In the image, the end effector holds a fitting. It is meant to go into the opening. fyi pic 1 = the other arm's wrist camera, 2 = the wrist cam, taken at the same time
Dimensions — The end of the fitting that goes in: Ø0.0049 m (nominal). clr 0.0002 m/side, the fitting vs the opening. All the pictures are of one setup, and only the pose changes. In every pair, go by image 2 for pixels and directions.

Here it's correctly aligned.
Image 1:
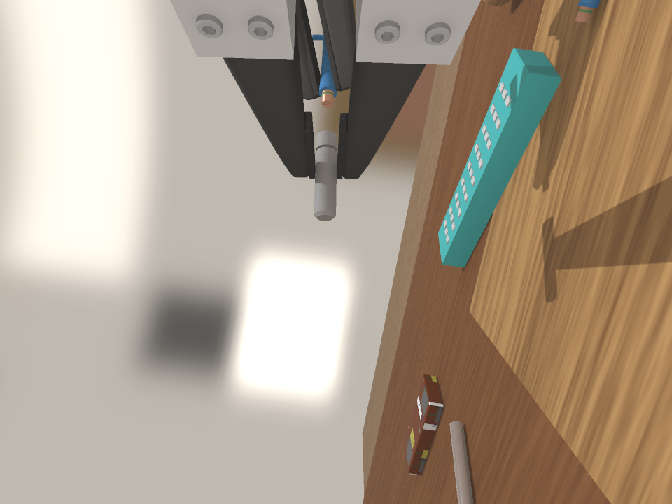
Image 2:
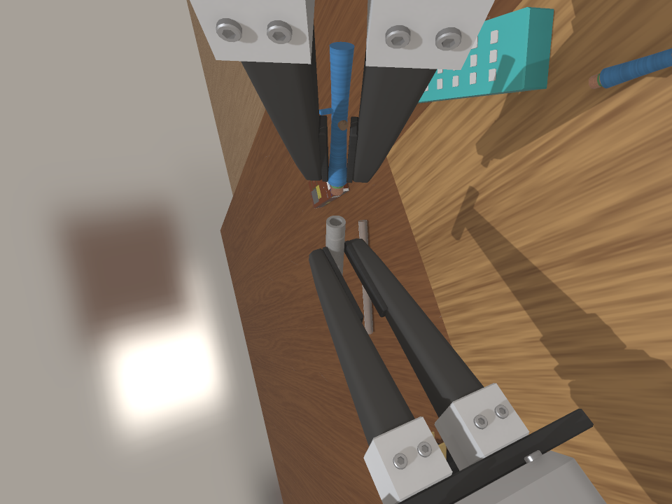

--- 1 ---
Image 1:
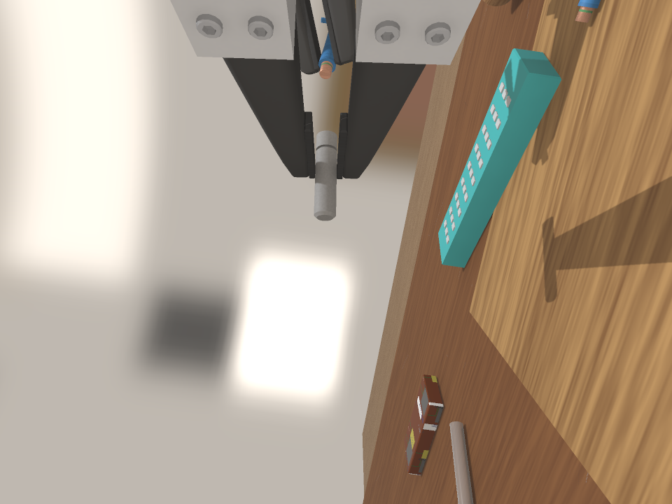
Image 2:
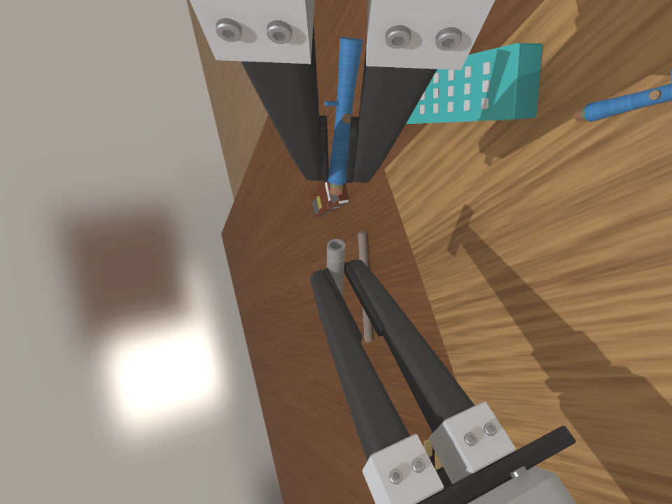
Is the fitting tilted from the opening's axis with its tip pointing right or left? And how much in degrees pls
left, 4°
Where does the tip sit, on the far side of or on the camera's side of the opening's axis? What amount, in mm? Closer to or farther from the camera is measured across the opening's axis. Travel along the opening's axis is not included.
camera's side, 1.0 mm
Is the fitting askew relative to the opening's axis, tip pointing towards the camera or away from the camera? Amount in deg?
towards, 11°
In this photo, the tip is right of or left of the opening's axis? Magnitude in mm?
left, 1.0 mm

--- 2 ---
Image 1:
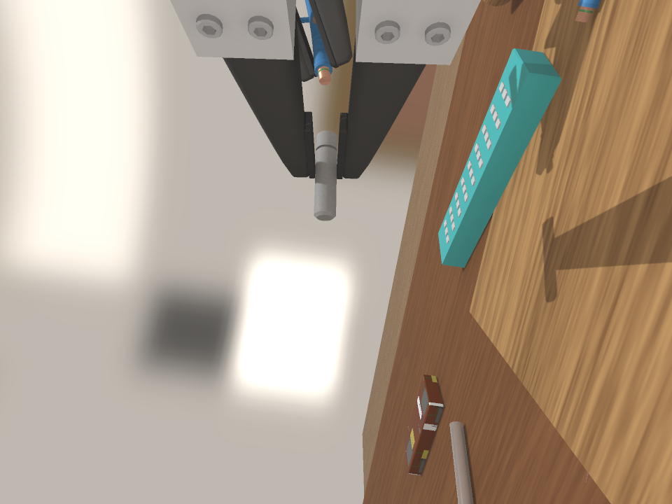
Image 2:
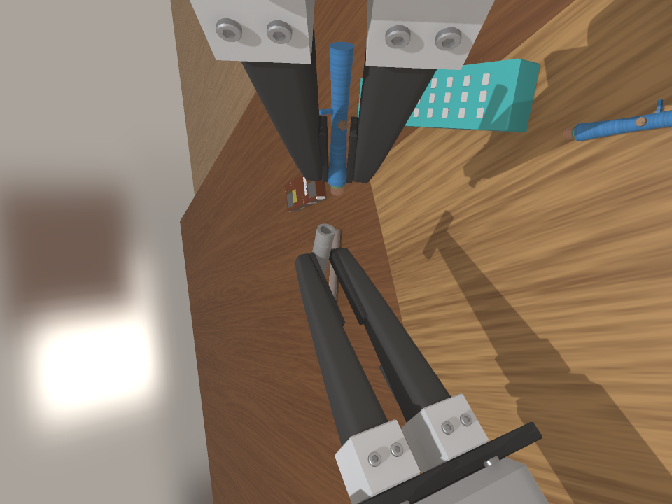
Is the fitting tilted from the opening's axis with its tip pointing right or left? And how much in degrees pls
right, 9°
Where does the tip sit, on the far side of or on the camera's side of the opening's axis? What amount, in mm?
camera's side, 3.8 mm
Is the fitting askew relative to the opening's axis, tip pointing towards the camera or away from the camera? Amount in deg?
away, 2°
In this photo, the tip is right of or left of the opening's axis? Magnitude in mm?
right, 0.9 mm

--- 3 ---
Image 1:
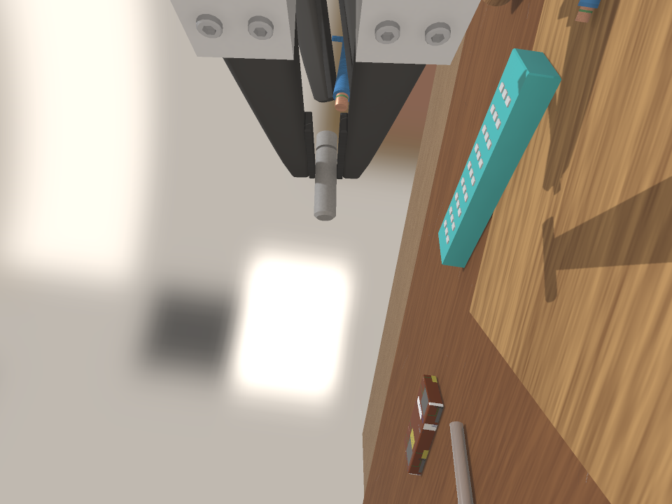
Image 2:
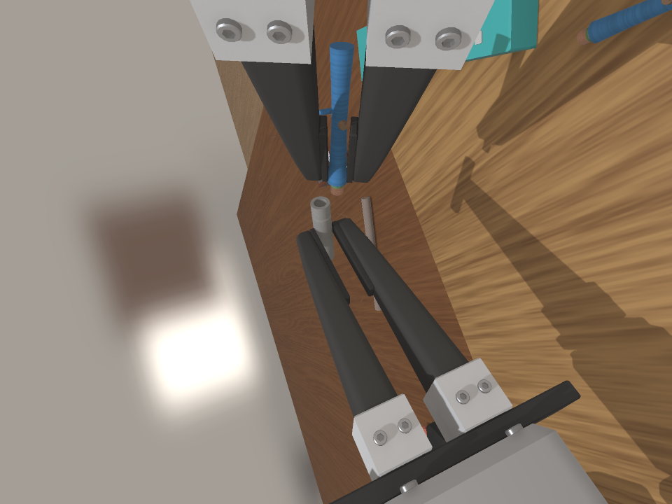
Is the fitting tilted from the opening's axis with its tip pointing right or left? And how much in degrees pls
left, 5°
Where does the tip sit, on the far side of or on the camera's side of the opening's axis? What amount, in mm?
camera's side, 4.4 mm
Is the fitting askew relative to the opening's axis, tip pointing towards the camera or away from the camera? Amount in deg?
towards, 3°
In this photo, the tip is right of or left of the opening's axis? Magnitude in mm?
right, 7.1 mm
